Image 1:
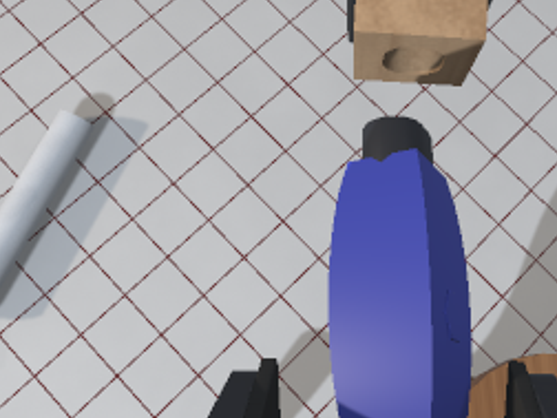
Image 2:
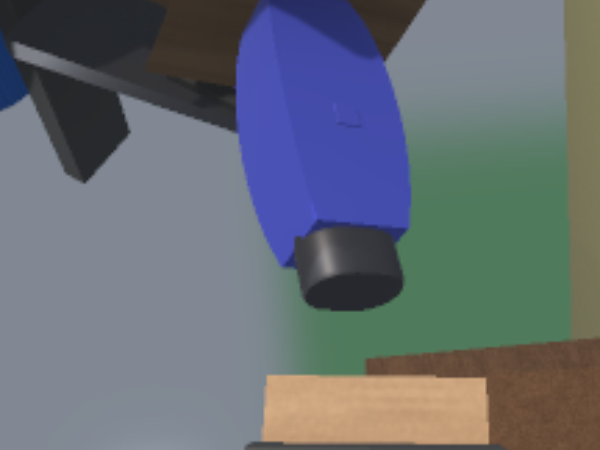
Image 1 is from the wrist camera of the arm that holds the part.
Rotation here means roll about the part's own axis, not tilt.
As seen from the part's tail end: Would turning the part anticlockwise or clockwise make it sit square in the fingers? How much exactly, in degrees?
24° clockwise
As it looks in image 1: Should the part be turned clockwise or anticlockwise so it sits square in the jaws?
clockwise
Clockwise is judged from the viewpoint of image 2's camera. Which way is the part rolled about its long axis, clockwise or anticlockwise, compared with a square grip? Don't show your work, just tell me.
clockwise
